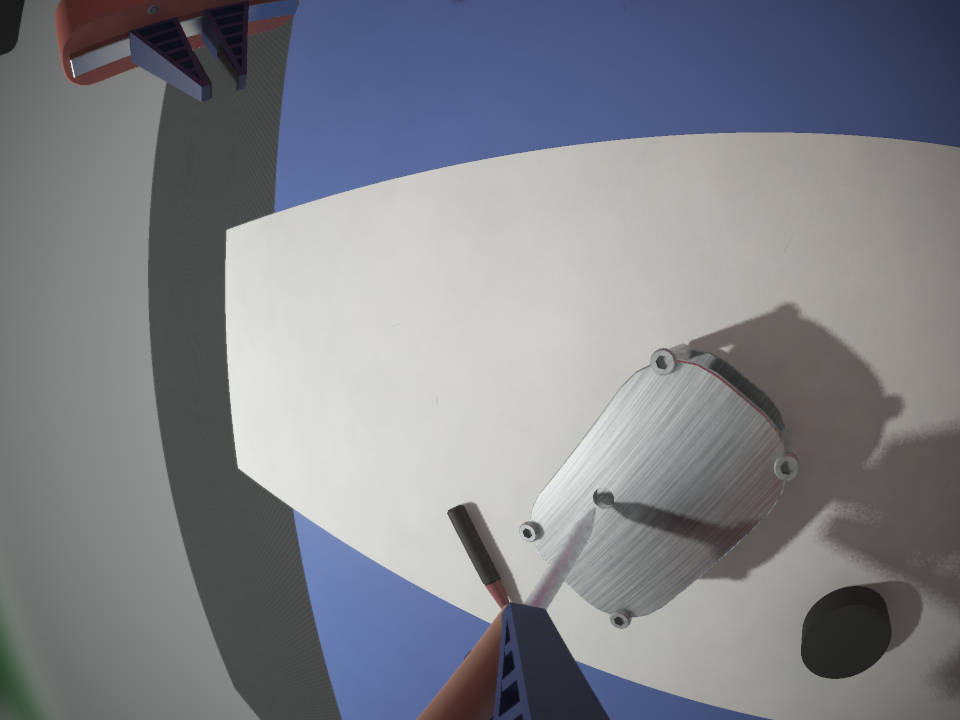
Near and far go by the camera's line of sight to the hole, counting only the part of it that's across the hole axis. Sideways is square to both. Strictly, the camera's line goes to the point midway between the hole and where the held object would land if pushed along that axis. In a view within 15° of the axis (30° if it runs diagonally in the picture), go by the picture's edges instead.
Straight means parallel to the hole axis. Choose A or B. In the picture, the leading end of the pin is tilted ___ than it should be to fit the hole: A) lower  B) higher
B

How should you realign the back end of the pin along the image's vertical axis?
Tilt it up

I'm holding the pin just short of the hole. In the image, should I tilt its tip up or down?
Down

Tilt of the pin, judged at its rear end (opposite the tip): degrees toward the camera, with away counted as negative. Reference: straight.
-20°

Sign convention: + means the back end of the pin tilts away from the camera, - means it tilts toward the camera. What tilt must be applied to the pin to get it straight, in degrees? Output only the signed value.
-20

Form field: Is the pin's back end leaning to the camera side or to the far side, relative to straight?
The back end leans 20° to the far side.

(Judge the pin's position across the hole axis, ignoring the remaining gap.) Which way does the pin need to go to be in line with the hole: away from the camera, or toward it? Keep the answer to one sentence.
It needs to go toward the camera.
